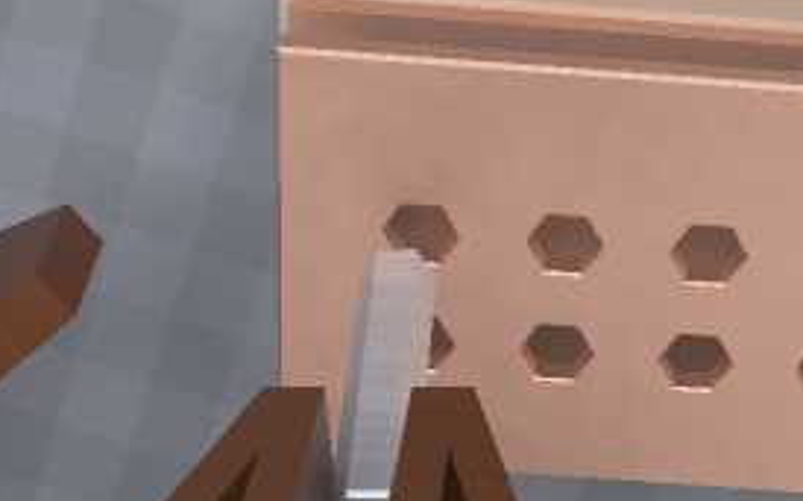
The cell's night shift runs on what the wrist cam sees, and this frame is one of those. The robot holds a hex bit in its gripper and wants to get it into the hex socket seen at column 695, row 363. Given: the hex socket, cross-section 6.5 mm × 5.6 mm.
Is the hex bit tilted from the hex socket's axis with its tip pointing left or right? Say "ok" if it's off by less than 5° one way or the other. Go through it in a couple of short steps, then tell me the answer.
Tip at (398, 274)
20 mm back along its center line: (381, 426)
If it were straight, that would be at (372, 426)
The difference has a component of 9.0 px right
At about 13.81 px/mm, that's 9.0 / 13.81 = 0.7 mm
Its rear end leans asin(0.7 / 20) = 2° that way, so its tip points left
So: ok

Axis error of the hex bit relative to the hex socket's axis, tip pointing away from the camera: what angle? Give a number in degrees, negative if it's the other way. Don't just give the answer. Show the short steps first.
If it were straight, the hex bit would be seen about 34° from end-on
It's seen about 34° from end-on
Its rear end leans 34 - 34 = 0°
So: 0

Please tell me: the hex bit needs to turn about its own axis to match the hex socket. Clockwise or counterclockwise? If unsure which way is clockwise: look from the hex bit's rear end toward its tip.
clockwise

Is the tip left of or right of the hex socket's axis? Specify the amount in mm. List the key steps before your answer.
Tip at (398, 274), hex socket at (695, 363)
Gap along the axis ≈ 7.5 mm
Pushed straight in, it lands at (407, 225)
Its miss has a component of 295.5 px left
Scale that way ≈ 11.73 px/mm
Offset = 295.5 / 11.73 = 25.2 mm
So: left, 25.2 mm

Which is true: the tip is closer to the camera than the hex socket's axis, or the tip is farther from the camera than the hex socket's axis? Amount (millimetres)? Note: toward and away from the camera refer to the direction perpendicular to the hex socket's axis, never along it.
closer, 12.4 mm

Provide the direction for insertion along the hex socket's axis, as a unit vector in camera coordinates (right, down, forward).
[0.01, -0.54, 0.84]

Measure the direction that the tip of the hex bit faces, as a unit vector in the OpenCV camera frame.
[-0.02, -0.53, 0.85]

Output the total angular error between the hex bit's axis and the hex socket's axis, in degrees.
2°
